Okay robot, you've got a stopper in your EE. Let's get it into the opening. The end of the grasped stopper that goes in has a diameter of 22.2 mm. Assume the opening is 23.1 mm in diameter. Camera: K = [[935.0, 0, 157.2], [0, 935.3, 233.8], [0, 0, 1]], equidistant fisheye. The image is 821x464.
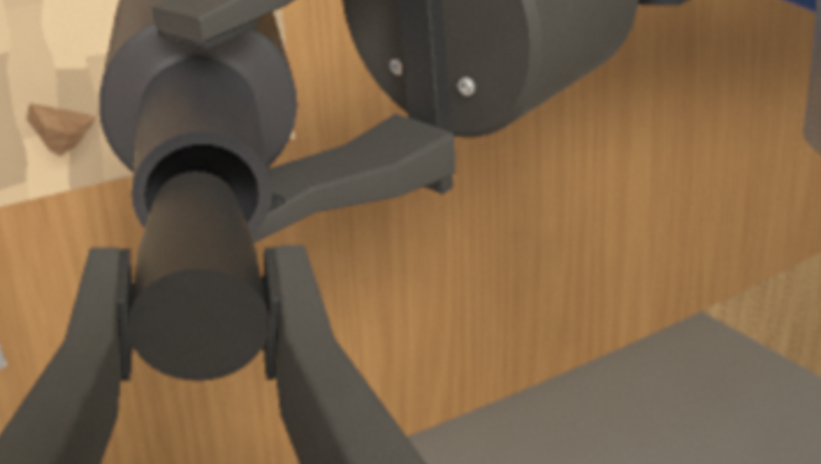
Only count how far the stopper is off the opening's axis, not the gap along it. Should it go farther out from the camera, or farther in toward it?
Farther in toward the camera, 2 mm.
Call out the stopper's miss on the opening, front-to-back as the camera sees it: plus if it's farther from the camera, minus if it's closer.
+2 mm
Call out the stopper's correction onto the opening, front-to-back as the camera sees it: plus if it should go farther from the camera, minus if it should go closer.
-2 mm
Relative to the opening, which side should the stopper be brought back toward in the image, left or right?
Right
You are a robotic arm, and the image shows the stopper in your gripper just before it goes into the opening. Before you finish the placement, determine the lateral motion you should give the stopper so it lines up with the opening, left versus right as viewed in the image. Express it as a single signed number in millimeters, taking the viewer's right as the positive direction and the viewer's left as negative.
+1 mm
